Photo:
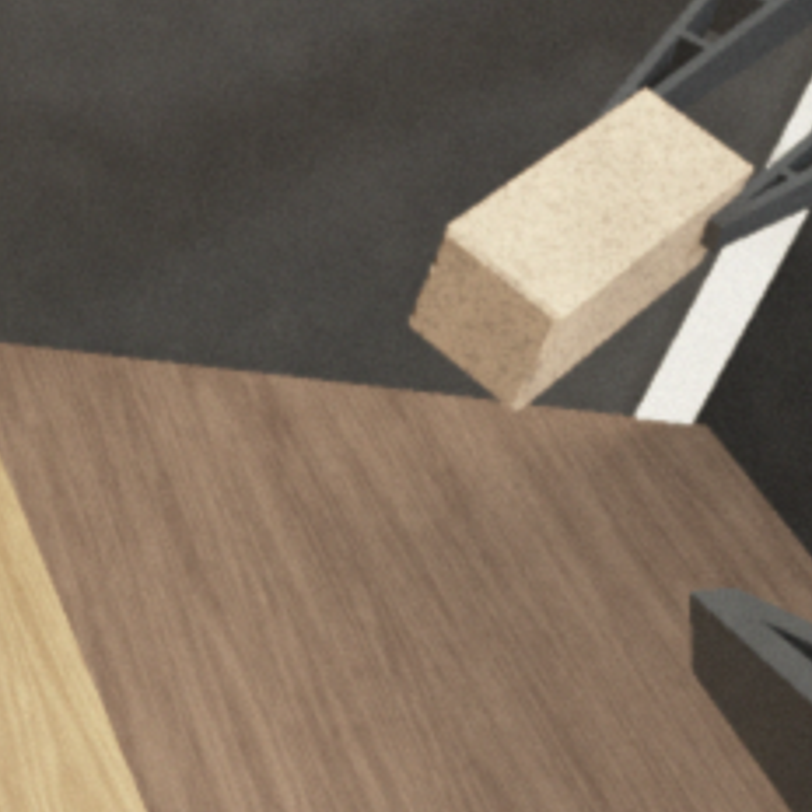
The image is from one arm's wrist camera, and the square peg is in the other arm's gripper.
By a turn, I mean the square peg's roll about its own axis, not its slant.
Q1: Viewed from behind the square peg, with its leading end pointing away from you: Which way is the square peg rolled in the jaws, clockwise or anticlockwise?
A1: anticlockwise
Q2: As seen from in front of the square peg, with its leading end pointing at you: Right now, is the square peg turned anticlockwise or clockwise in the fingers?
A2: clockwise
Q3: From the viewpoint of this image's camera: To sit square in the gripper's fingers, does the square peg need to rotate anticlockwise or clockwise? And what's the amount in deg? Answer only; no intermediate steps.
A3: anticlockwise, 10°
